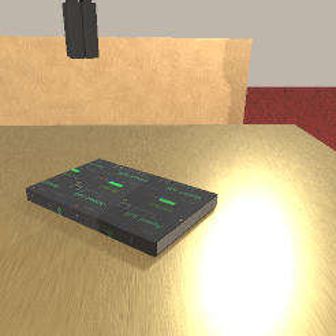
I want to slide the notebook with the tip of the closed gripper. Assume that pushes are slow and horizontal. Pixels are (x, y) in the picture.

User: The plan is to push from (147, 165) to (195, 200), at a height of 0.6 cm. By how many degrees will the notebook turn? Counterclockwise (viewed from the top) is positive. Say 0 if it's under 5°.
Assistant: -16
